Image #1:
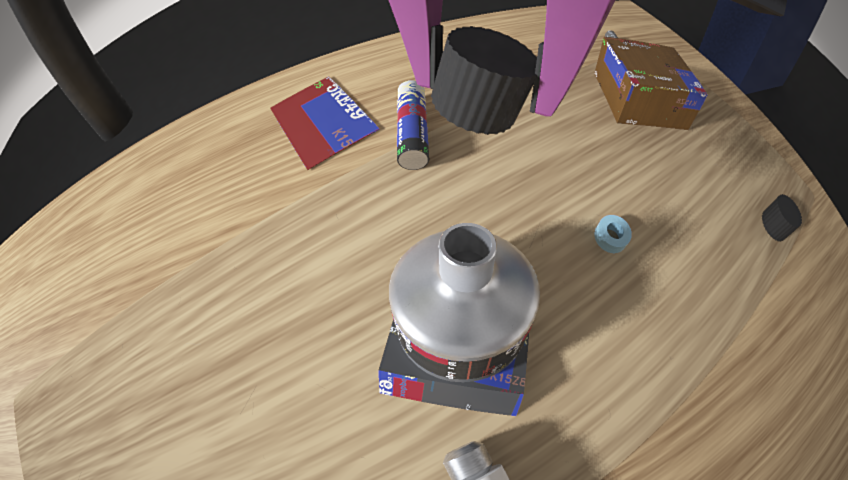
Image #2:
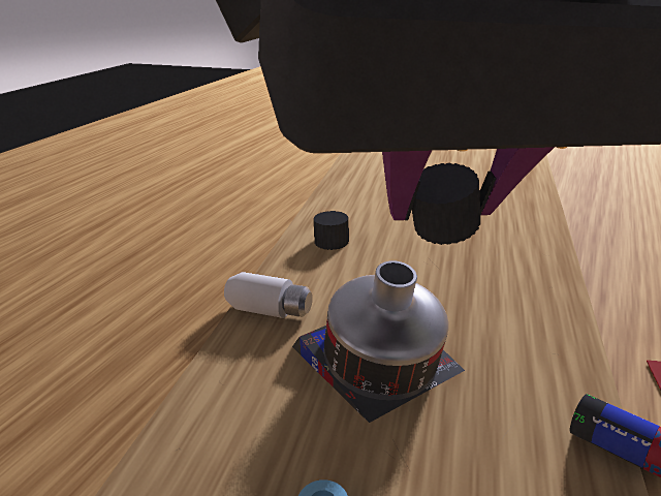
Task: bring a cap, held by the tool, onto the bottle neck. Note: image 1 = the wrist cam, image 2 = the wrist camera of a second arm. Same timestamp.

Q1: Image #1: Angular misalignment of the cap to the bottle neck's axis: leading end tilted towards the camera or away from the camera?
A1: away
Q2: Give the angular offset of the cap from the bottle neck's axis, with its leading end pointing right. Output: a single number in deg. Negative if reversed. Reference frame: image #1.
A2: -15
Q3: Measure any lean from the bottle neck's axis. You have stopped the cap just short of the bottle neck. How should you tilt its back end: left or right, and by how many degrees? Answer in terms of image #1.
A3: Left, 15°
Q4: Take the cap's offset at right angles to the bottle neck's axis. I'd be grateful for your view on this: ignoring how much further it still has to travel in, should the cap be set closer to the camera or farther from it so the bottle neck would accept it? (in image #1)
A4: closer
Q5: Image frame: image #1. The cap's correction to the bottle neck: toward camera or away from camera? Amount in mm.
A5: Toward camera, 19.7 mm.
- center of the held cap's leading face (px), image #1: (474, 104)
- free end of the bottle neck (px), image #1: (467, 243)
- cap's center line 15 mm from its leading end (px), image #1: (490, 62)
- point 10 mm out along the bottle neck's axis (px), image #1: (469, 222)
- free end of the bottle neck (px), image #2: (396, 273)
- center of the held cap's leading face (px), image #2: (447, 222)
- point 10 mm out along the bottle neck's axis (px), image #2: (399, 256)
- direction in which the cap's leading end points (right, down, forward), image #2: [0.21, 0.74, 0.64]
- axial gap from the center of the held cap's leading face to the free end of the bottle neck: 39.6 mm
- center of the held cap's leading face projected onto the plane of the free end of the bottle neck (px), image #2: (428, 297)
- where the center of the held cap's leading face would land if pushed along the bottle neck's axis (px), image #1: (469, 201)
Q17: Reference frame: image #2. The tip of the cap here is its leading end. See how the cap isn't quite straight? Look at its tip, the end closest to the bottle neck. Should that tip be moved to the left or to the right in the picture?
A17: Left
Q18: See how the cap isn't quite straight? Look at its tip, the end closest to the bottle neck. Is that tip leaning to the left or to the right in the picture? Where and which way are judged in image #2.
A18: Right
